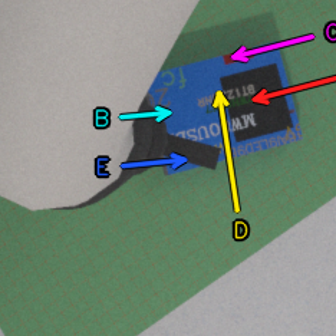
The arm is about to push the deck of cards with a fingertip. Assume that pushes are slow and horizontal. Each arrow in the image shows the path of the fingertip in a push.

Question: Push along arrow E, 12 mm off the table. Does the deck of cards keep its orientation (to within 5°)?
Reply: No.

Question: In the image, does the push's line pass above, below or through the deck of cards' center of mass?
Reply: Below it

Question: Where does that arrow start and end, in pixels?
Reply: From (122, 165) to (184, 159)
